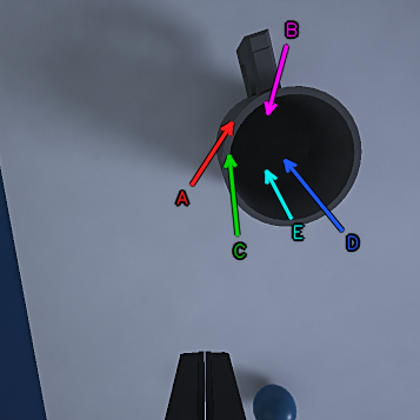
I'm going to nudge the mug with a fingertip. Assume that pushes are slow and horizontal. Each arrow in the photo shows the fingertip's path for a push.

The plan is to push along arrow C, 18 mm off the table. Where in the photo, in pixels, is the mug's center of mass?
(271, 140)

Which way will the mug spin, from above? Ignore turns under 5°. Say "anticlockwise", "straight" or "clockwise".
clockwise
